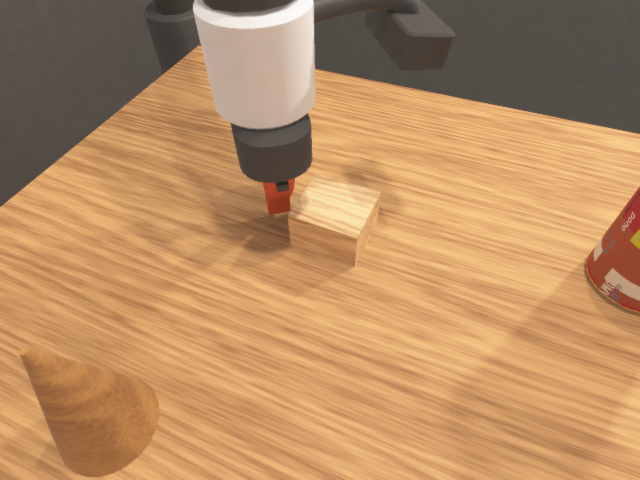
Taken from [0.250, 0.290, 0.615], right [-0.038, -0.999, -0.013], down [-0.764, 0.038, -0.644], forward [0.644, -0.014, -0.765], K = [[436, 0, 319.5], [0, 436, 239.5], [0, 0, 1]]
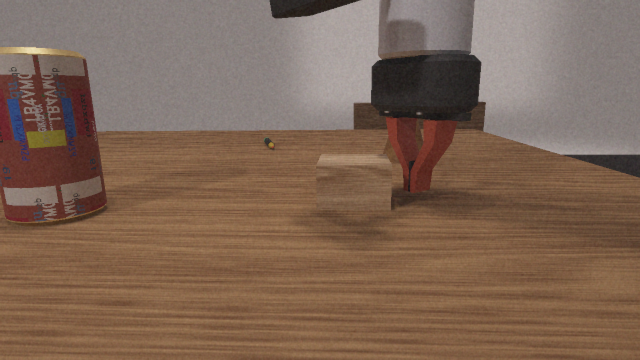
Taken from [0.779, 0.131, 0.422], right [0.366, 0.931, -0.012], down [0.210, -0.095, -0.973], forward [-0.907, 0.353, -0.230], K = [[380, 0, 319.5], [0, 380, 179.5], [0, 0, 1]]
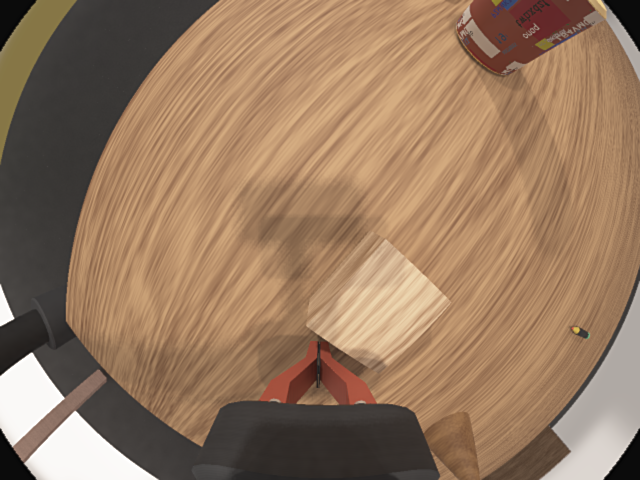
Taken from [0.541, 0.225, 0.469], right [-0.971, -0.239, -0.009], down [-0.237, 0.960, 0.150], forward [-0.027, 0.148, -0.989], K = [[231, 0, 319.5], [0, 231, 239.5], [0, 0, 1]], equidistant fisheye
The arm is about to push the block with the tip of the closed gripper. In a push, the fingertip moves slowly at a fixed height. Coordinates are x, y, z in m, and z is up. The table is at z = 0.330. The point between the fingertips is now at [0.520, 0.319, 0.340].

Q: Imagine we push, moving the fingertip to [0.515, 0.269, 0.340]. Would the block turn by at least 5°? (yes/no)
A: yes

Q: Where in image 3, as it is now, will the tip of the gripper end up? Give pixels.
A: [346, 288]

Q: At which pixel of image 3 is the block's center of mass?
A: [376, 302]

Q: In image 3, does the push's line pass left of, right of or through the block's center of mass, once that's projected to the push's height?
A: Left of it

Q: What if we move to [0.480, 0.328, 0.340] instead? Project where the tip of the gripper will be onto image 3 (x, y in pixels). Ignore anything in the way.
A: [369, 370]

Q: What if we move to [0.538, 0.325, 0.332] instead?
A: [292, 346]

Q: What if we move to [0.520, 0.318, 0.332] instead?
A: [319, 344]
